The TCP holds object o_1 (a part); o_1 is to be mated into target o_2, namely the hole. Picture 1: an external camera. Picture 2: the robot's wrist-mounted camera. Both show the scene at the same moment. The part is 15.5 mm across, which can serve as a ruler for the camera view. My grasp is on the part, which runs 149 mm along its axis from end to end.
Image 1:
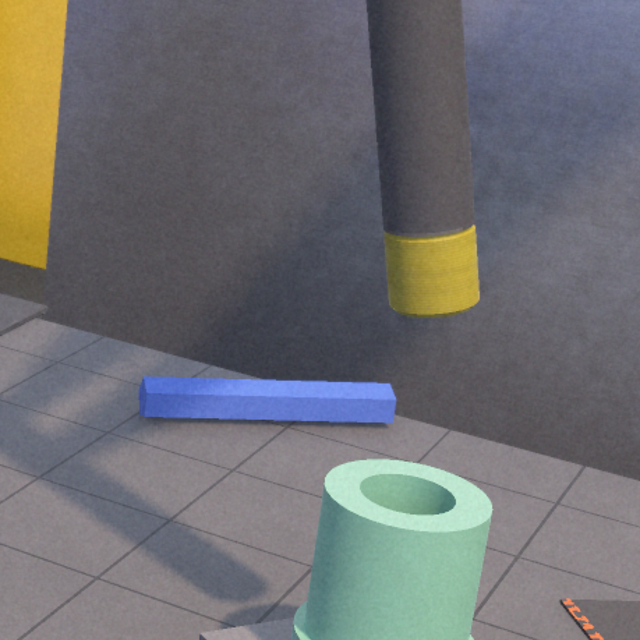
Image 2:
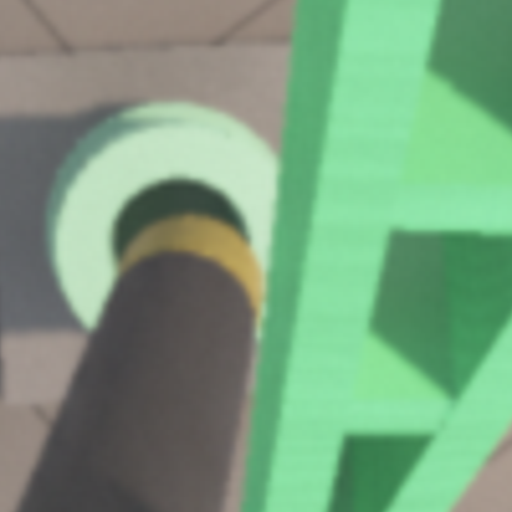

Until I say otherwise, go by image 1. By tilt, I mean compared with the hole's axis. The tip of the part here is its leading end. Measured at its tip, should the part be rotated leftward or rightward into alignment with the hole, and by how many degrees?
Leftward, 12°
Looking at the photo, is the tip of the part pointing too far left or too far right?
It's pointing too far right.
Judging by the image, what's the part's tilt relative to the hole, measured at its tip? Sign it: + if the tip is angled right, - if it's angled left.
12°
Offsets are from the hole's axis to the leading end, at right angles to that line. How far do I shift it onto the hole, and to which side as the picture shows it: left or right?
0.6 mm to the right
